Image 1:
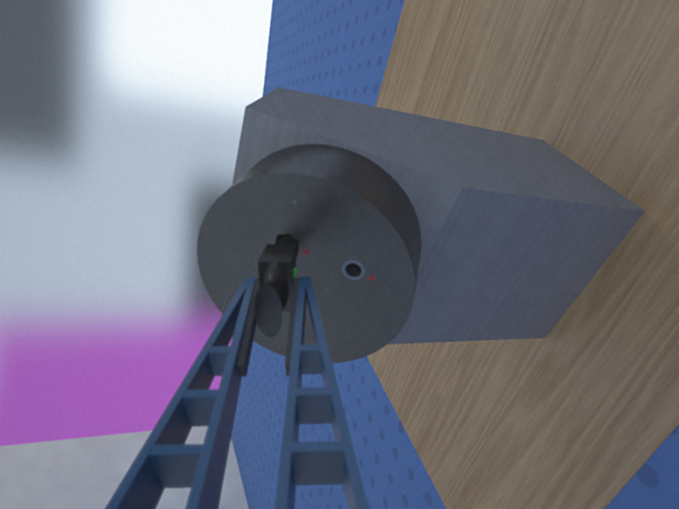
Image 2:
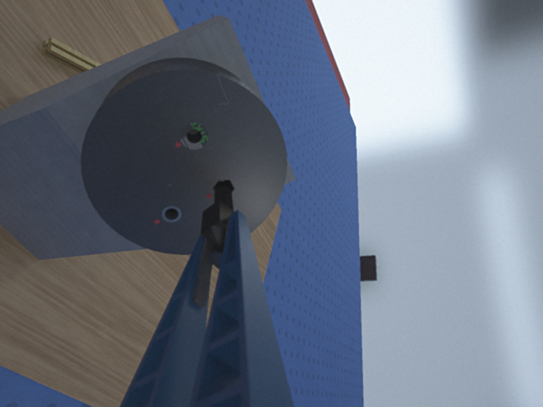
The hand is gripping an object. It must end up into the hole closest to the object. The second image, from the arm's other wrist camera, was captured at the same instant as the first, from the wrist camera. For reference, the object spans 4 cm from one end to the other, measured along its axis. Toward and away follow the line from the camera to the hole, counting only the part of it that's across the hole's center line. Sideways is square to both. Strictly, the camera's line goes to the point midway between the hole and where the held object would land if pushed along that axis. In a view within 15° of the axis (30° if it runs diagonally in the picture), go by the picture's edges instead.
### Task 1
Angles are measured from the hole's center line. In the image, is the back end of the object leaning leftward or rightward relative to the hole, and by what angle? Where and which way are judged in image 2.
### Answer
Leftward, 8°

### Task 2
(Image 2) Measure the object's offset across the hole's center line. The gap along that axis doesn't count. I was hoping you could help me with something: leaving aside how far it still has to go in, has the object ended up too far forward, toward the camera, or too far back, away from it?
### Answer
back

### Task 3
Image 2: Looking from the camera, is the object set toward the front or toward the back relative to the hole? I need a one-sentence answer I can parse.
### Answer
It is set toward the back.

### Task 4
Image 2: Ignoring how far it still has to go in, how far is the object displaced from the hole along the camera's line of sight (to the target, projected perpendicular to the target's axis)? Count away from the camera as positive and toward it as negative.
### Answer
+1.1 mm

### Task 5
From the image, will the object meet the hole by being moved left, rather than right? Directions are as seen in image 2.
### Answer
No

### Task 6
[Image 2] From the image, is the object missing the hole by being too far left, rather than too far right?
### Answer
Yes

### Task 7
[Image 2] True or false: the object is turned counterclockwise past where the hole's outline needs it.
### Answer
True

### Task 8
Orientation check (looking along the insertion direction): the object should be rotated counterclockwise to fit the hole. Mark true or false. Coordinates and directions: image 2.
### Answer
False

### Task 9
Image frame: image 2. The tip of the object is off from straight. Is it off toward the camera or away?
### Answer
toward

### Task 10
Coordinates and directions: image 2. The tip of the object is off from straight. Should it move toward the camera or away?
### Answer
away

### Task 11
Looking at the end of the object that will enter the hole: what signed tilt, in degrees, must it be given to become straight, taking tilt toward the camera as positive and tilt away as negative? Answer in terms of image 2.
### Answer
-9°
